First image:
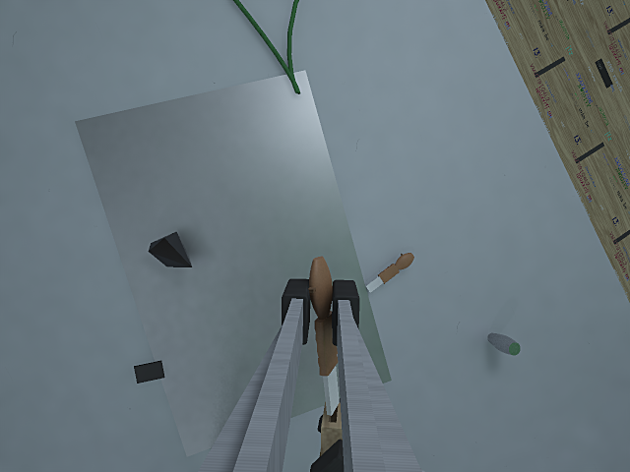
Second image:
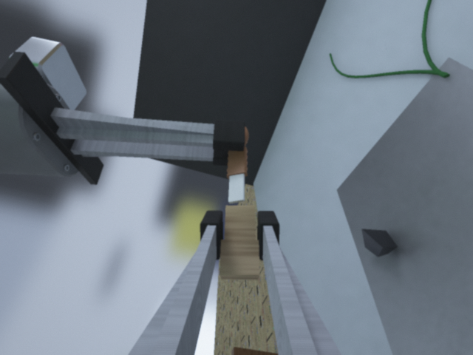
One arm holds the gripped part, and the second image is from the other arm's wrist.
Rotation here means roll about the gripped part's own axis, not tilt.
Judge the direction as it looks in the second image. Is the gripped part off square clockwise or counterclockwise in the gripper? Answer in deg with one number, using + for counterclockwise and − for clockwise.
23

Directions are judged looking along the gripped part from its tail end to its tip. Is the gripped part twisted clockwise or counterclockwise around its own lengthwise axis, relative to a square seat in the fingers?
clockwise

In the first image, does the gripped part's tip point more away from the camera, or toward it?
away

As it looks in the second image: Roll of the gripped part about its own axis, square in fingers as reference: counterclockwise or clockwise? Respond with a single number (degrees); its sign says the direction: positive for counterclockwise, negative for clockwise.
23
